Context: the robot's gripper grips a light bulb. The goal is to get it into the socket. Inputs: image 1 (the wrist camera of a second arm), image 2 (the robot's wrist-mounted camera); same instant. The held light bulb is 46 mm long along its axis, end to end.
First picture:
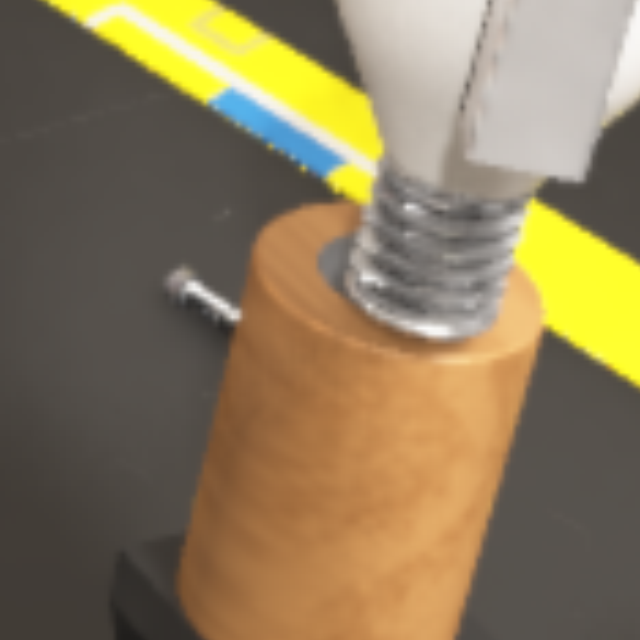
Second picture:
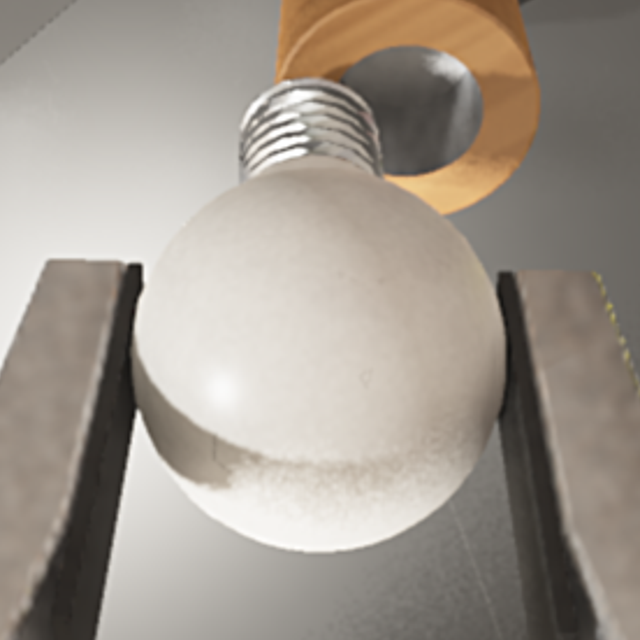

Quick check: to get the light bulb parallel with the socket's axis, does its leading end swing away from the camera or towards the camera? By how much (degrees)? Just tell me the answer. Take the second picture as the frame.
1 degree away

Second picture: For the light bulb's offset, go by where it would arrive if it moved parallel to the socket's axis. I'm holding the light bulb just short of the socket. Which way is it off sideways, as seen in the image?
Left.

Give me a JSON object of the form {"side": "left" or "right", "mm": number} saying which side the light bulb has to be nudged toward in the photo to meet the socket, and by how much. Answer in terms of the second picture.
{"side": "right", "mm": 9.8}

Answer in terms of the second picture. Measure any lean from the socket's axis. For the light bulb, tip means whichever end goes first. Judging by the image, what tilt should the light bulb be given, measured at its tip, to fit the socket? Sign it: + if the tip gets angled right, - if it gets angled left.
2°

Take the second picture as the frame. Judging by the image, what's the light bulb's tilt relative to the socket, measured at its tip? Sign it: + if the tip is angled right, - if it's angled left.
-2°
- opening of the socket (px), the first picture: [402, 276]
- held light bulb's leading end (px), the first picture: [420, 301]
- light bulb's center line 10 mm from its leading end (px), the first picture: [449, 199]
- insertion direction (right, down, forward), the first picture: [-0.26, 0.86, 0.44]
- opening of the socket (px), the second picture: [406, 113]
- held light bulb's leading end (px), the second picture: [308, 133]
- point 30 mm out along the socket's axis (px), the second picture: [422, 305]
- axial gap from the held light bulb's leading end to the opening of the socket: 3.3 mm
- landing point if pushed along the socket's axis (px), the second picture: [309, 116]
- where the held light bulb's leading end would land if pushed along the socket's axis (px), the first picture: [411, 334]

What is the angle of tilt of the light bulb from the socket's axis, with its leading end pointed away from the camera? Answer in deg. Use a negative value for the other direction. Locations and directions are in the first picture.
-3

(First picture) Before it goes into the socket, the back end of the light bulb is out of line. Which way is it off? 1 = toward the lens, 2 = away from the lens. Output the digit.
2
